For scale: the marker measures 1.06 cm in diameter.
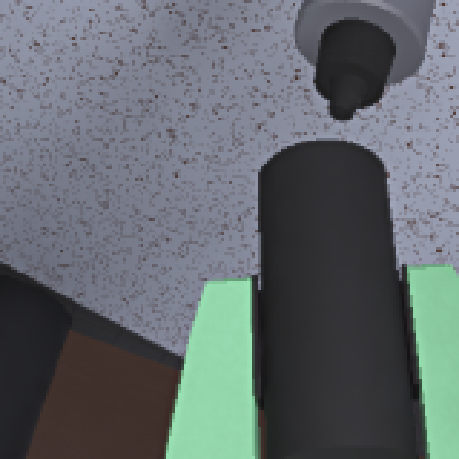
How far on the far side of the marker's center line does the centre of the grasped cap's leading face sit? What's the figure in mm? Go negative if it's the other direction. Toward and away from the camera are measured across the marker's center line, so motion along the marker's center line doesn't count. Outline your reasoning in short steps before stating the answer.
Leading end at (322, 177), marker at (340, 114)
Gap along the axis ≈ 11.6 mm
Pushed straight on, it lands at (340, 105)
Its miss has a component of 8.8 px closer to the camera
Scale that way ≈ 4.75 px/mm
Offset = 8.8 / 4.75 = 1.9 mm
Answer: -1.9
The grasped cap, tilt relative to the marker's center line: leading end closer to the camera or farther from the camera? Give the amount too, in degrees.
farther, 3 degrees
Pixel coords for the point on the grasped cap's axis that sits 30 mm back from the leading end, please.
(338, 407)
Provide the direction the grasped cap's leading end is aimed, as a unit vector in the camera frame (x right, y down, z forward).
[-0.05, -0.84, 0.54]
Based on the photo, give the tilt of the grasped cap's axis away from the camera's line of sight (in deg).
54 degrees
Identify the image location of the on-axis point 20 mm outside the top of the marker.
(307, 243)
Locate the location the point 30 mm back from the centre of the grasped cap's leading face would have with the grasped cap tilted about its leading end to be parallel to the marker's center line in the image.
(263, 403)
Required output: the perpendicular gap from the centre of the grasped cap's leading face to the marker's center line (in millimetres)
1.9 mm
